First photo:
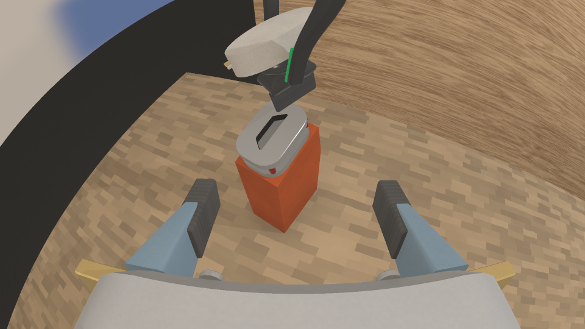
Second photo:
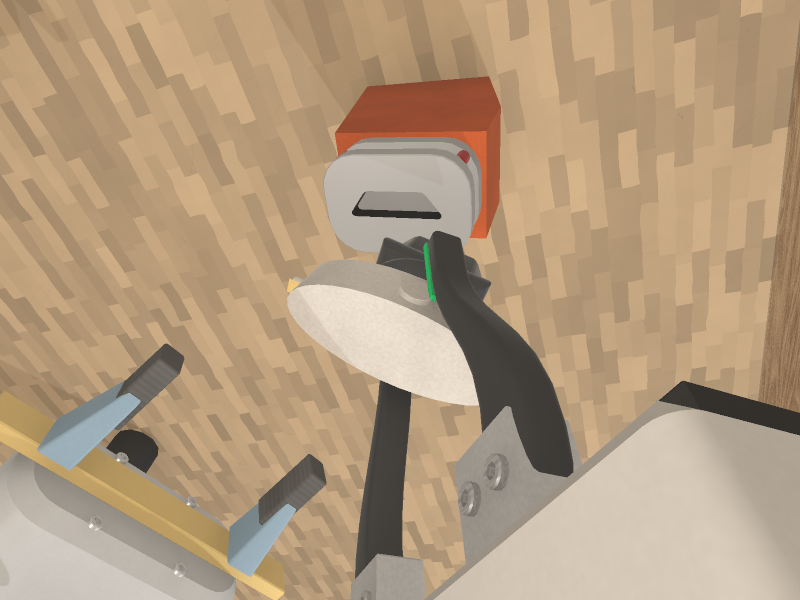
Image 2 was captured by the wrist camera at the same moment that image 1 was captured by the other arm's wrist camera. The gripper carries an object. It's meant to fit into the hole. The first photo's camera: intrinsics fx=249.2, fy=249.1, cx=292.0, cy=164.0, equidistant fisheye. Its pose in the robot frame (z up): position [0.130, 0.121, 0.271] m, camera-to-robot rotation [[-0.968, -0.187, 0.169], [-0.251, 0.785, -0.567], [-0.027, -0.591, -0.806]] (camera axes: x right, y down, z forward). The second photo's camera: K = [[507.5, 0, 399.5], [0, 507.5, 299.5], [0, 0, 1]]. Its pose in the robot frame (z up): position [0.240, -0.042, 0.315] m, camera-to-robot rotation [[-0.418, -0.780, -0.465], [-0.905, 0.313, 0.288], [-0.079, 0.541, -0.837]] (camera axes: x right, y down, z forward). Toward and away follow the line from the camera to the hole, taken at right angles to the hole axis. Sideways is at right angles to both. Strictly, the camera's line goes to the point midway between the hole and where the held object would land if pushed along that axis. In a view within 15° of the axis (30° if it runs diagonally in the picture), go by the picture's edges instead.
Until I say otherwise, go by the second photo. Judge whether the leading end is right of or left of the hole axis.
Right

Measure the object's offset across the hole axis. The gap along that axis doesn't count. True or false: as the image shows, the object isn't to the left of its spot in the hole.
True

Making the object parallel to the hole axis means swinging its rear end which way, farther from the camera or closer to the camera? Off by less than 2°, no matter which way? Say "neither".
Farther

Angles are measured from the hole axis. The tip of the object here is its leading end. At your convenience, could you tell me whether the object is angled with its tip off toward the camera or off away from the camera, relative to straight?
Away

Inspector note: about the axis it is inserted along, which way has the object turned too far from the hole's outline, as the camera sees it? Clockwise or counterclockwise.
clockwise
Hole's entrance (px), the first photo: (269, 129)
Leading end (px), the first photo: (294, 96)
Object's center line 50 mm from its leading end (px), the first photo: (274, 36)
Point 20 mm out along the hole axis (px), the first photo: (262, 112)
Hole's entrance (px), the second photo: (394, 204)
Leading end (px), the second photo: (443, 258)
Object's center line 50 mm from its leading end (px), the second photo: (400, 334)
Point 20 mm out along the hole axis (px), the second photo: (376, 228)
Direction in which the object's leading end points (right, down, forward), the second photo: [0.29, -0.45, 0.84]
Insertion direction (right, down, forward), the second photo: [0.29, -0.54, 0.79]
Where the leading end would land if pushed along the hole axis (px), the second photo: (454, 233)
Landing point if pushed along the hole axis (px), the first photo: (297, 113)
